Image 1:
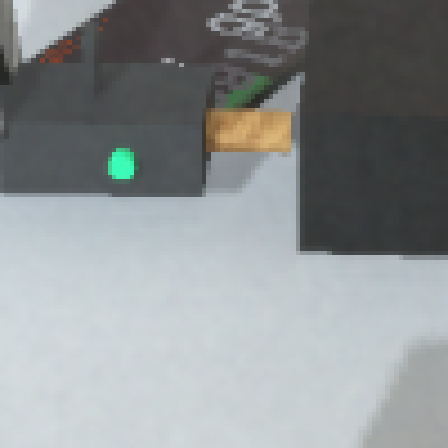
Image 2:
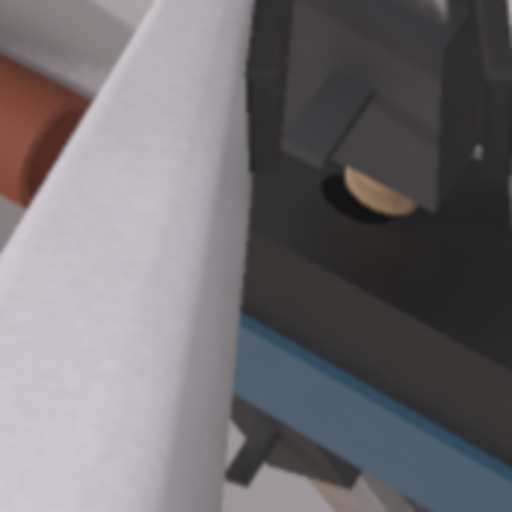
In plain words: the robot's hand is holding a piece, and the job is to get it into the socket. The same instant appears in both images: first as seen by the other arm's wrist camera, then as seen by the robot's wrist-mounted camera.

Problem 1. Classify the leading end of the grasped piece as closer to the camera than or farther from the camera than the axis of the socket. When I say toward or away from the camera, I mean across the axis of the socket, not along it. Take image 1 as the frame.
Farther

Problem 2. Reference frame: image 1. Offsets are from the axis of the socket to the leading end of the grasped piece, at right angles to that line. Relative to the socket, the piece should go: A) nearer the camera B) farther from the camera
A
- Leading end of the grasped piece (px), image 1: (291,132)
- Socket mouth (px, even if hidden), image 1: (302,131)
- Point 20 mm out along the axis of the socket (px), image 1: (158,127)
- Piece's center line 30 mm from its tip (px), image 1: (79,127)
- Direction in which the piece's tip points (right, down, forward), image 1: [1.00, 0.03, 0.00]
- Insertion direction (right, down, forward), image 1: [1.00, 0.03, 0.00]
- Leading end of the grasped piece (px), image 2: (381,191)
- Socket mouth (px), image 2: (358,199)
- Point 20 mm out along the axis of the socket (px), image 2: (356,97)
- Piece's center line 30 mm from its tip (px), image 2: (381,31)
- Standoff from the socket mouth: 2 mm
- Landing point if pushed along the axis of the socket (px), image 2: (381,198)
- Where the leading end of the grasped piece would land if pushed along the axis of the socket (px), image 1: (303,132)
